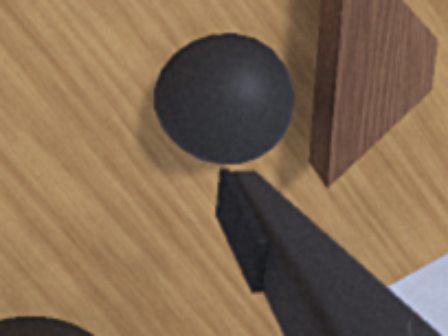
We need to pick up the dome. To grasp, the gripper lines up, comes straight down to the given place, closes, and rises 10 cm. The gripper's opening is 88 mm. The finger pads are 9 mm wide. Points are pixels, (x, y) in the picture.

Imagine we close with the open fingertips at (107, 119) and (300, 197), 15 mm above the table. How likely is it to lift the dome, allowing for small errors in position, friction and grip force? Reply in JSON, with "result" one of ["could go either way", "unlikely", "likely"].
{"result": "unlikely"}
